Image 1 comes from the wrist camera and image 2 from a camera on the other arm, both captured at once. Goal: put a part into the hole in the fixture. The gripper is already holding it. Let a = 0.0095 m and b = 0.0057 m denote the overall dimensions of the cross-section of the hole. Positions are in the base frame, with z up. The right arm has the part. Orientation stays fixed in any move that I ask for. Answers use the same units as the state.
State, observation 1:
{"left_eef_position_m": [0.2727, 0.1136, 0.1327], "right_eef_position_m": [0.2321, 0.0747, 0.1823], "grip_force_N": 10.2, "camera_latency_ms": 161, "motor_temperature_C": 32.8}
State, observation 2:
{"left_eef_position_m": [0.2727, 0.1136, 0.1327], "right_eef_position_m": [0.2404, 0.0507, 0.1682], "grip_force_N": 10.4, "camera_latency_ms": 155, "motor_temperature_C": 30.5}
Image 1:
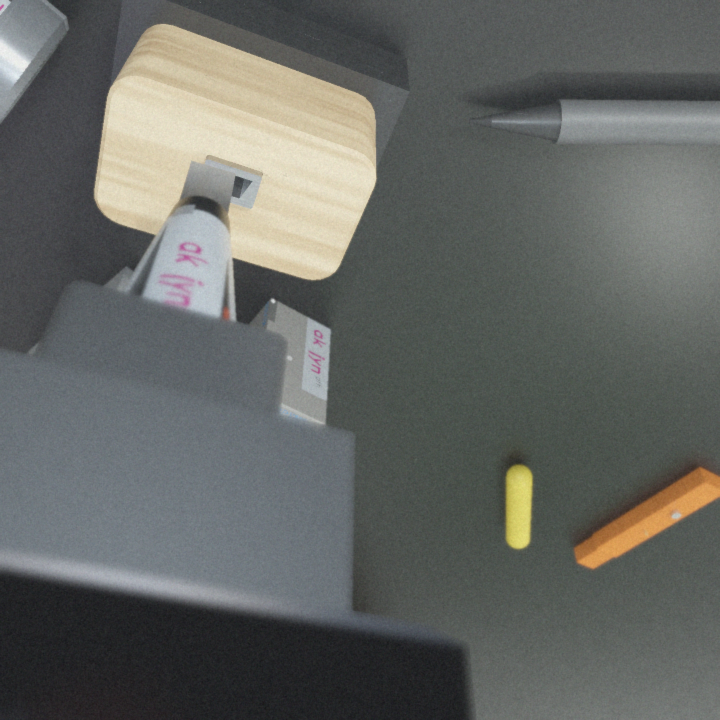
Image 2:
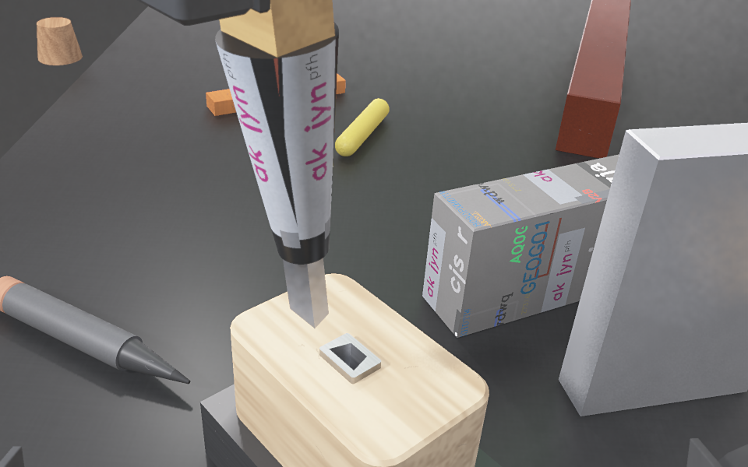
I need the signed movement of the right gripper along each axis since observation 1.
[0.0083, -0.0240, -0.0141]
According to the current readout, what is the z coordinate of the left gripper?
0.1327 m
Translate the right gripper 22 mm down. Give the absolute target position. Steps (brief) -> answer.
Now at [0.2404, 0.0507, 0.1682]
Move by [0.0000, 0.0000, -0.0220]
x: 0.2404 + 0.0000 = 0.2404
y: 0.0507 + 0.0000 = 0.0507
z: 0.1682 - 0.0220 = 0.1462
=> [0.2404, 0.0507, 0.1462]
